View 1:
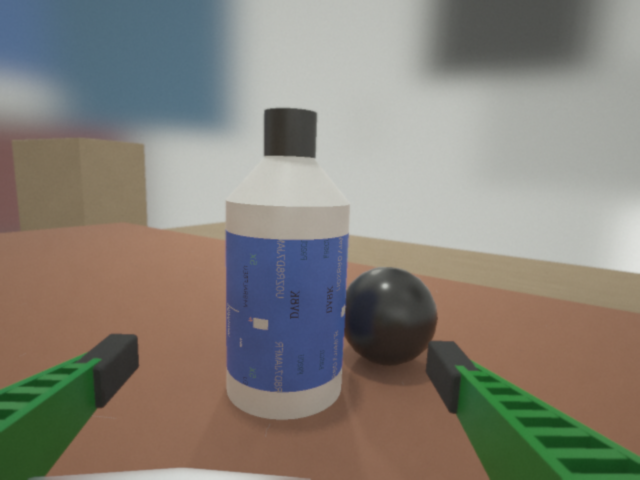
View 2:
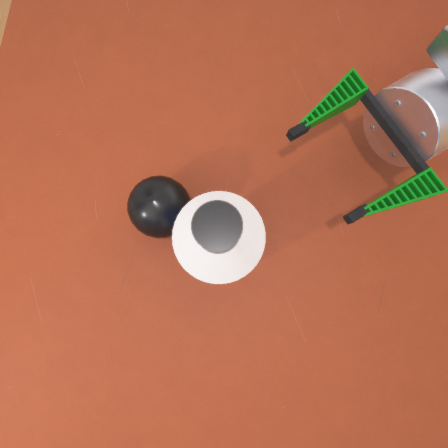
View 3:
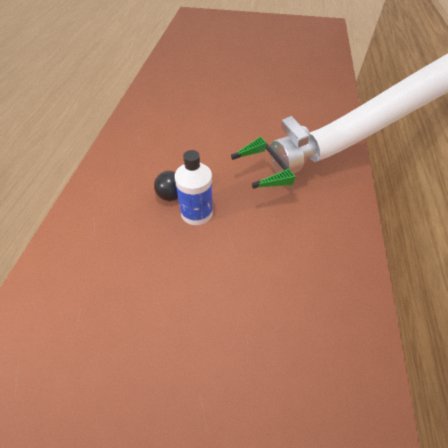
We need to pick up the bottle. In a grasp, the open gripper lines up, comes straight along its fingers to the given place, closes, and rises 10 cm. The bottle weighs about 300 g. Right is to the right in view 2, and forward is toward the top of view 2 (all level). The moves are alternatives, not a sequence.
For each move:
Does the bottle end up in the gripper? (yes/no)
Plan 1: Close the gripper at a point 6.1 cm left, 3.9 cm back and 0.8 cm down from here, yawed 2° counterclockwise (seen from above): no
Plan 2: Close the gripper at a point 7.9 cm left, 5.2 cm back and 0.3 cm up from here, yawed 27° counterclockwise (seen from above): yes
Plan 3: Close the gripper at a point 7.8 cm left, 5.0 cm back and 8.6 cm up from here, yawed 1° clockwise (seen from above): no
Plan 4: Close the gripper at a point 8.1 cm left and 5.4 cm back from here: yes
